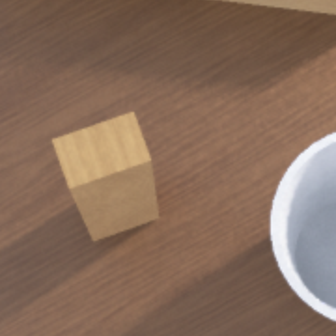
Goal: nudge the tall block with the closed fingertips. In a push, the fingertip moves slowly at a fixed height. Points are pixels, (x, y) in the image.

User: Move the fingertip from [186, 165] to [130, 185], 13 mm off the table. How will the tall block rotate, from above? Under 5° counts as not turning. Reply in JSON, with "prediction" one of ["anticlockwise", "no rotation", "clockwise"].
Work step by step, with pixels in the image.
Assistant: In the image, it goes mostly left.
The center of mass is at [111, 183]. Projected to the push's height, it's at [117, 203].
The push's line passes above the center of mass.
Pushing left, above the center of mass, turns it counterclockwise.
Answer: {"prediction": "anticlockwise"}
